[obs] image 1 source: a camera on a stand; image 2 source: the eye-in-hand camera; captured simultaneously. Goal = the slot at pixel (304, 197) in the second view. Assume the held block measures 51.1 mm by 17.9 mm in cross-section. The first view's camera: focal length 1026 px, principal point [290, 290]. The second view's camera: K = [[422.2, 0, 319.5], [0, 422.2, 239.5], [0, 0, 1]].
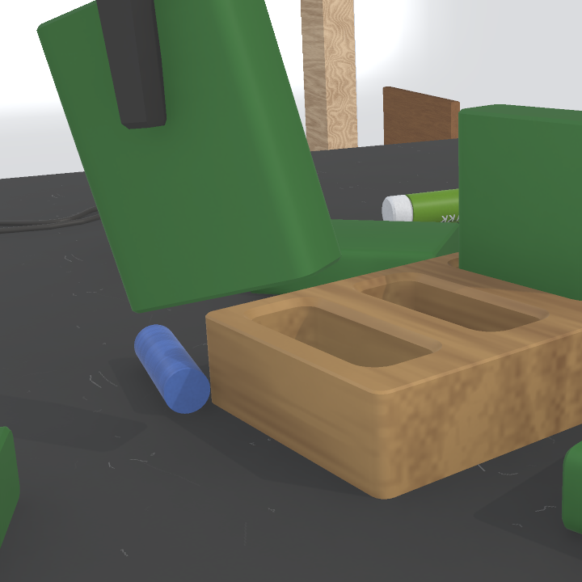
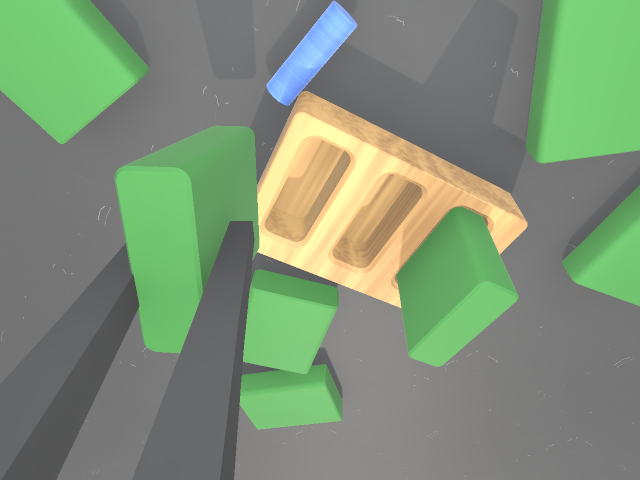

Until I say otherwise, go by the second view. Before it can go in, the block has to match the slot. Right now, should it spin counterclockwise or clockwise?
clockwise
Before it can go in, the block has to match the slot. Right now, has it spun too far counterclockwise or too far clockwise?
counterclockwise
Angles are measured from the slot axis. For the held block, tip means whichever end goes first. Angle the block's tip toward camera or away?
toward
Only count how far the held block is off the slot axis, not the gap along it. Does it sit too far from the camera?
No.
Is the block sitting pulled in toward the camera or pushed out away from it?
Pulled in toward the camera, 4.6 mm.
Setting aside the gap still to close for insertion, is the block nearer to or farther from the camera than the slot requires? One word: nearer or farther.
nearer
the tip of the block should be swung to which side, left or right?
left
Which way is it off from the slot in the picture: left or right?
Left
